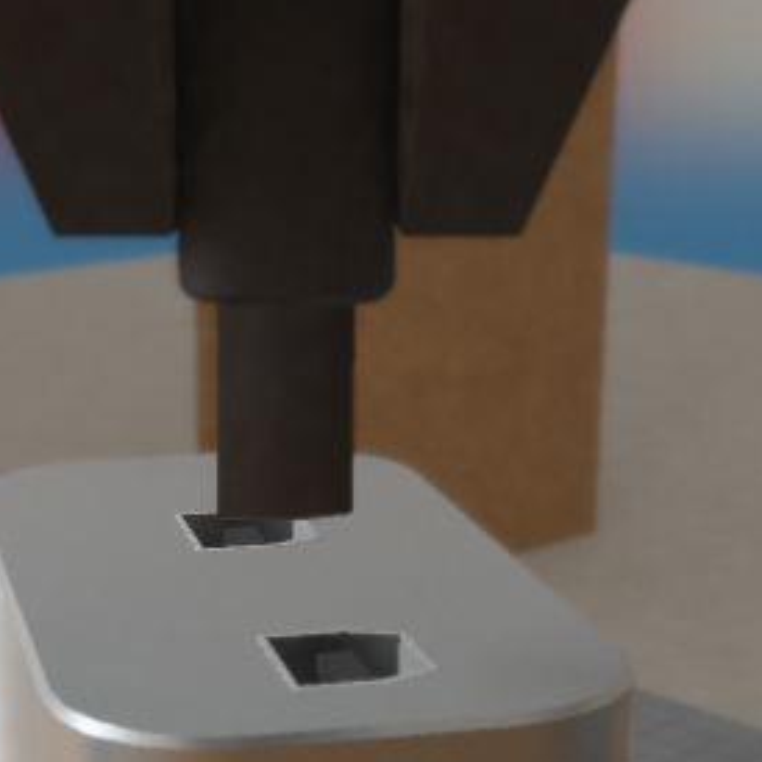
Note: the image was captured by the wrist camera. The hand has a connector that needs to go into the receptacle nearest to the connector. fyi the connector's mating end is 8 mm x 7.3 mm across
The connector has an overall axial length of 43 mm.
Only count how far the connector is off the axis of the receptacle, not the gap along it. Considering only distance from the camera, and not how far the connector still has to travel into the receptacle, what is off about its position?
It is too close to the camera
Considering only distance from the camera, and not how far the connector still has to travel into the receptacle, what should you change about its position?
Move it farther from the camera
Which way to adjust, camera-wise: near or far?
Far.
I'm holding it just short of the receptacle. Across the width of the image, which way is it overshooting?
To the left.
